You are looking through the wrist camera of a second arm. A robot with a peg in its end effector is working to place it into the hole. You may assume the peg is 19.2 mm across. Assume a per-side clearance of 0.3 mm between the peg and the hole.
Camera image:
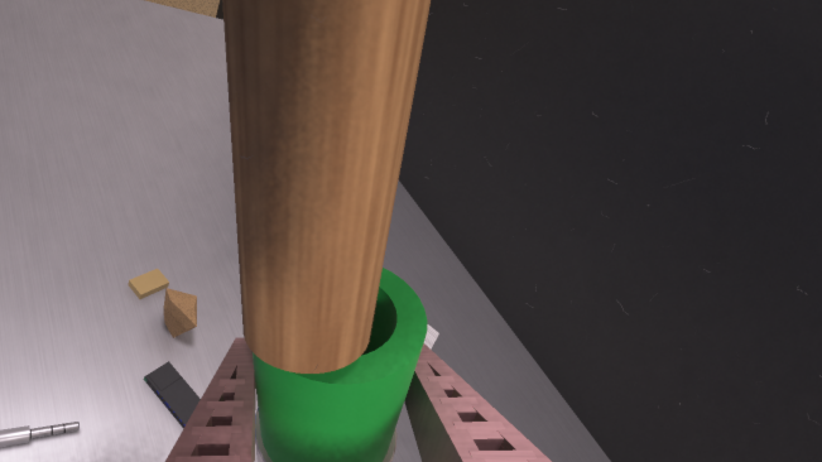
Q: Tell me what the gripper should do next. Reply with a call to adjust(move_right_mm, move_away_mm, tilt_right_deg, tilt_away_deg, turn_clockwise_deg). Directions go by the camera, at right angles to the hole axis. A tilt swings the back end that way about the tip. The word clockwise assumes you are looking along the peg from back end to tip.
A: adjust(4.6, 6.7, -1, -7, 0)
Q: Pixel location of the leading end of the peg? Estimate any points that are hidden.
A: [305, 334]
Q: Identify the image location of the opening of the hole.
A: [336, 310]
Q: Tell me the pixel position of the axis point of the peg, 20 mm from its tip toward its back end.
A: [312, 215]
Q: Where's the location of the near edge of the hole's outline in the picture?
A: [334, 357]
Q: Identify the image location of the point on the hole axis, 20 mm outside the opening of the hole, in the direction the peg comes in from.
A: [346, 205]
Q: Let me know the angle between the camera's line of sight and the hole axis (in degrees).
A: 45
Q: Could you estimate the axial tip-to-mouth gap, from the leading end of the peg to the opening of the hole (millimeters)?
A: 1.2
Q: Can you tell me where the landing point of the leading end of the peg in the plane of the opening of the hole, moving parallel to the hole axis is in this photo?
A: [305, 339]
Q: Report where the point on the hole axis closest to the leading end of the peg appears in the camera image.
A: [336, 305]
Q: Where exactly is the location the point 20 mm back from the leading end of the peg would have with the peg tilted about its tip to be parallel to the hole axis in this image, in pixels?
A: [309, 225]
